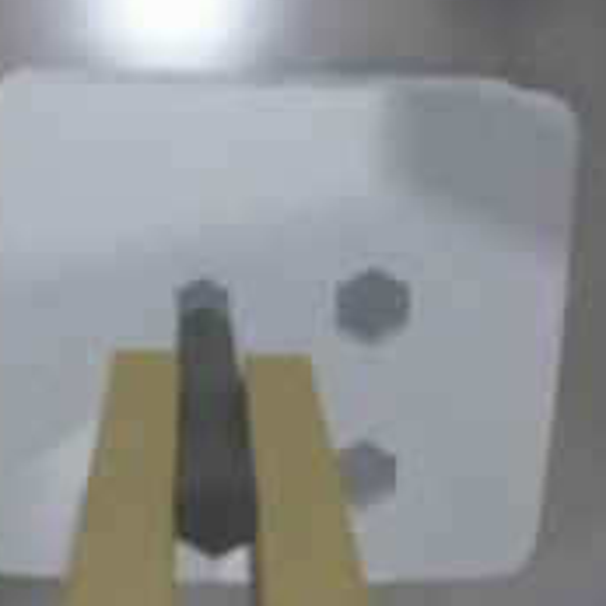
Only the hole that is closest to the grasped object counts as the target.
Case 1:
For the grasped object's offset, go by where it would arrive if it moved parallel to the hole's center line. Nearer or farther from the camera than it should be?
farther
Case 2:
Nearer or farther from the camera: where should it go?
nearer
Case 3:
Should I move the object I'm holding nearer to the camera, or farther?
I should move it nearer.
